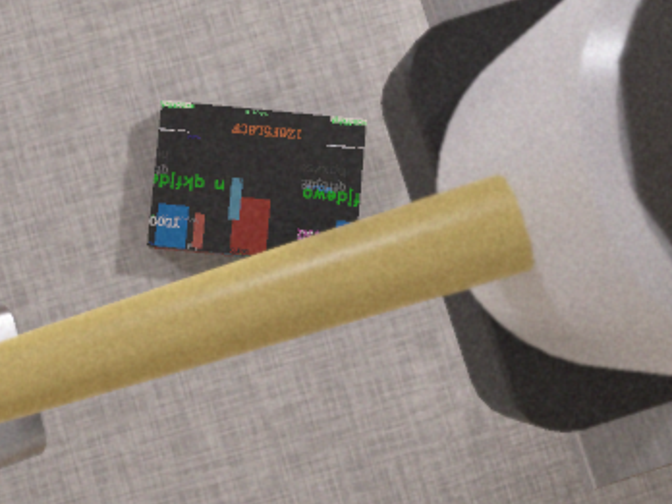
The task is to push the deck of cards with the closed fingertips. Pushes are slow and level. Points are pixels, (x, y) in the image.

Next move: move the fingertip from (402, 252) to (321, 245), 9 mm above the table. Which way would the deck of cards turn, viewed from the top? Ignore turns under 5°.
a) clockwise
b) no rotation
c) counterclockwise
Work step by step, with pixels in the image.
In the image, it goes mostly left.
The center of mass is at (256, 184).
The push's line passes below the center of mass.
Pushing left, below the center of mass, turns it clockwise.
Answer: a
